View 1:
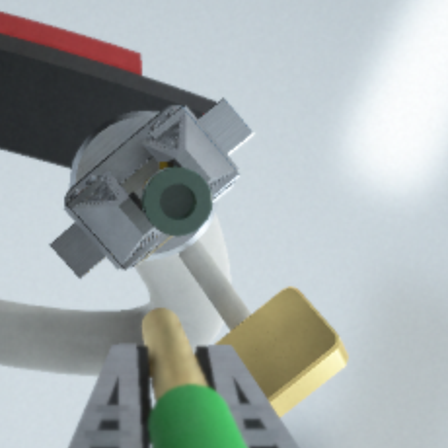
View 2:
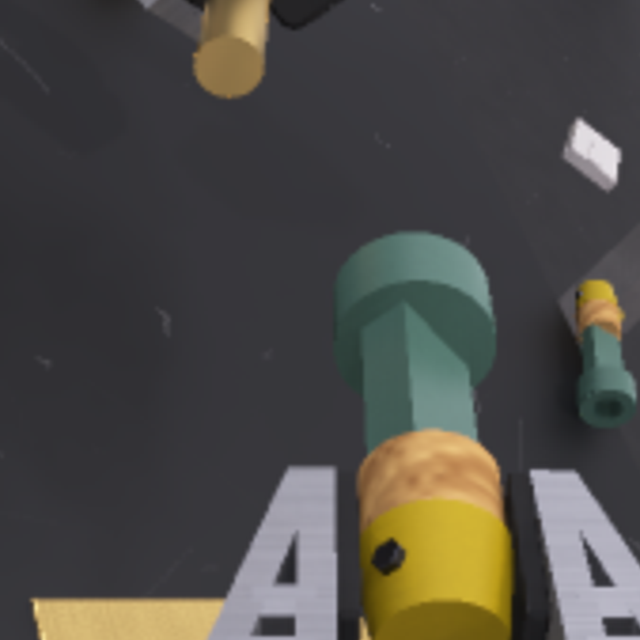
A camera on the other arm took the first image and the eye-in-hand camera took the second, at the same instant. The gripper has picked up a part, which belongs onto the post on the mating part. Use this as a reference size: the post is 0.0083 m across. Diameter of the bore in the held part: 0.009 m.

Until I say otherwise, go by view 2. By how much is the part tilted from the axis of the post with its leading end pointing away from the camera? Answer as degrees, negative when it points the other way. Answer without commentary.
0

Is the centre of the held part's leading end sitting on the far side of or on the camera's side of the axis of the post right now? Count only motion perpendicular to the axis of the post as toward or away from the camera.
Far side

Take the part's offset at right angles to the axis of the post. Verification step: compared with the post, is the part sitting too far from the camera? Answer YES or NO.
YES
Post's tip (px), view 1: [161, 326]
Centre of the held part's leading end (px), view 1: [178, 201]
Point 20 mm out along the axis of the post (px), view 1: [155, 308]
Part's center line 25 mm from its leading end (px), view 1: [169, 197]
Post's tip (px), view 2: [228, 66]
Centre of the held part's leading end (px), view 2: [410, 296]
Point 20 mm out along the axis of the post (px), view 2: [218, 143]
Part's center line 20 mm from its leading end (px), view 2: [421, 410]
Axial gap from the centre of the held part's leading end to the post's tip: 26 mm
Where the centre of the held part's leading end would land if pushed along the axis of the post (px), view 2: [400, 179]
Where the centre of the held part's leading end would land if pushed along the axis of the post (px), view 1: [189, 207]
